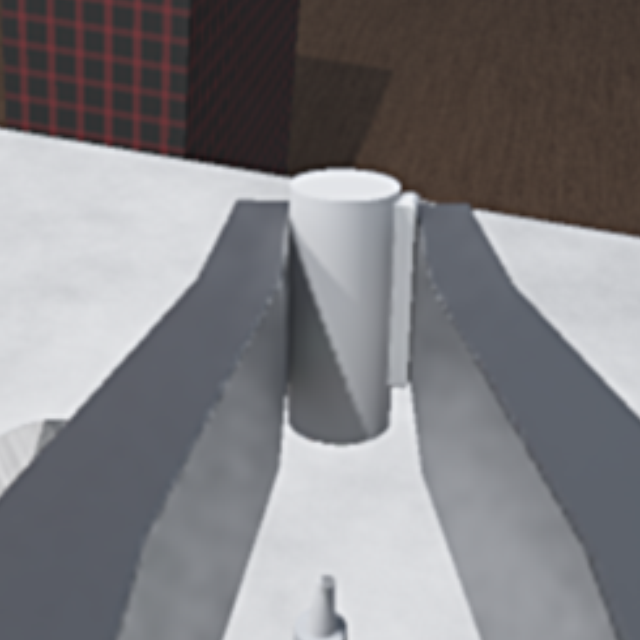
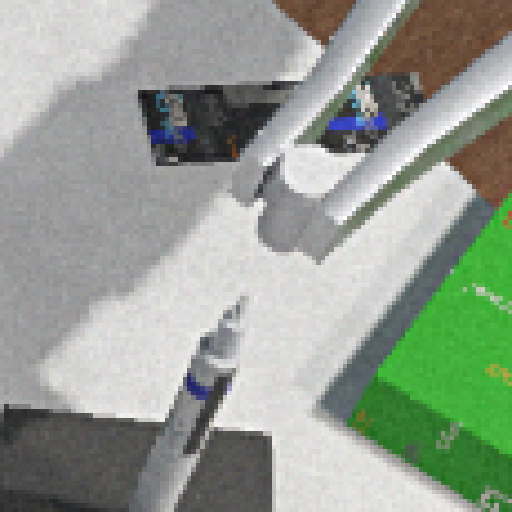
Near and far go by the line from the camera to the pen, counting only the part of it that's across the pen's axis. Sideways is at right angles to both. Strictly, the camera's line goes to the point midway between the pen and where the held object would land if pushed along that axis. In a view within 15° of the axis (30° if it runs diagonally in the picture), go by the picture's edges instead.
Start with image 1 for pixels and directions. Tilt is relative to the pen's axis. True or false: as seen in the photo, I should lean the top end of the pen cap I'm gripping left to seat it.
False
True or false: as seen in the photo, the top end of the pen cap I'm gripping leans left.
True
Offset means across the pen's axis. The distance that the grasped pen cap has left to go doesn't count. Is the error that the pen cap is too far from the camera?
No
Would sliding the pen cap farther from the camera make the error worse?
No
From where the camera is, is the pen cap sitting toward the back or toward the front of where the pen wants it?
front
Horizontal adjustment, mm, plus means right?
0.8 mm
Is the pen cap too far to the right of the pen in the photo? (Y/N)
N
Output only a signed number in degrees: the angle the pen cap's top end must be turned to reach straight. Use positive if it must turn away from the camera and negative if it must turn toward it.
-11
